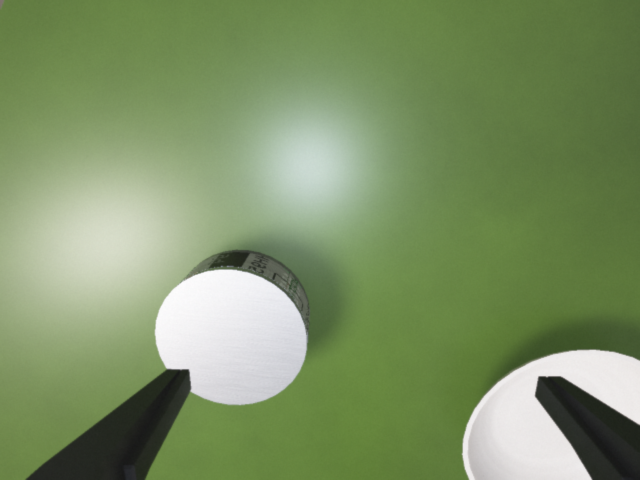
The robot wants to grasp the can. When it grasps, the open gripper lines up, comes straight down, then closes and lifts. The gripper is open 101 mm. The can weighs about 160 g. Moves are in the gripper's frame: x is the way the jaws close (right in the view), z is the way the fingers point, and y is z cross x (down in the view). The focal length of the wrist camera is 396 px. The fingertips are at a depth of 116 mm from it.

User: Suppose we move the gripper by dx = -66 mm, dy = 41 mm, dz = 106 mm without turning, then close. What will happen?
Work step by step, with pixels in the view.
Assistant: Open fingertips: (146, 324) and (318, 327)
Their height above the table: 24 mm
Way in: clear.
The fingers overlap it by 11 mm from their tips.
Width at the pads: 84 mm
Once gripped, the pads press on it head-on.
Weight: about 160 g
Center of mass: (238, 325), 3 mm horizontally from the middle of where it's gripped
The pads can hold that.
Answer: It's held firmly, and lifts cleanly.
